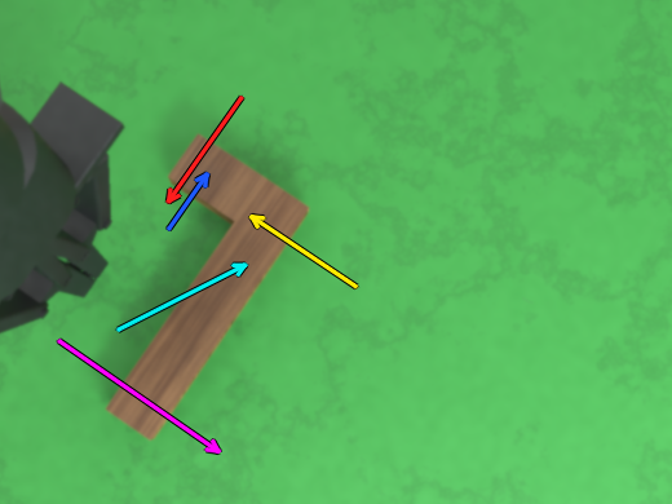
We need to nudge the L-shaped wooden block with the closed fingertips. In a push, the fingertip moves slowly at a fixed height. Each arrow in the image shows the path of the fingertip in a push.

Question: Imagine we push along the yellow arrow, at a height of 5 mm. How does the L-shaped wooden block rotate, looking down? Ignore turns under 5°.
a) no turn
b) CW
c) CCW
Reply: c
